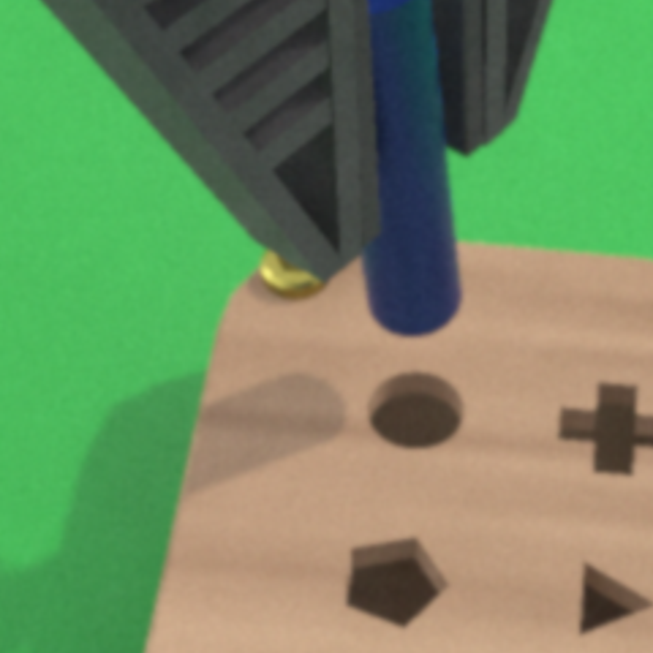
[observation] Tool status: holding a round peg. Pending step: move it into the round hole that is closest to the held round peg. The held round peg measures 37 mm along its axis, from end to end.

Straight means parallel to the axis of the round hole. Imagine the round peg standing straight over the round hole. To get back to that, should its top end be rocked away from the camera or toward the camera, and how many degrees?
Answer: Away from the camera, 7 degrees.
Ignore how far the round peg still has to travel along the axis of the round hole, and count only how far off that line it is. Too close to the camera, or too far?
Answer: Too far.
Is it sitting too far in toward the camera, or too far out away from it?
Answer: Too far out away from it
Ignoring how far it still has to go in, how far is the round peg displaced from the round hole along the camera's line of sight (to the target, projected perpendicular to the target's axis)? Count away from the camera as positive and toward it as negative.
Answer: +4 mm
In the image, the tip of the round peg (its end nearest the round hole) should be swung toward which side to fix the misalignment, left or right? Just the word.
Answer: left
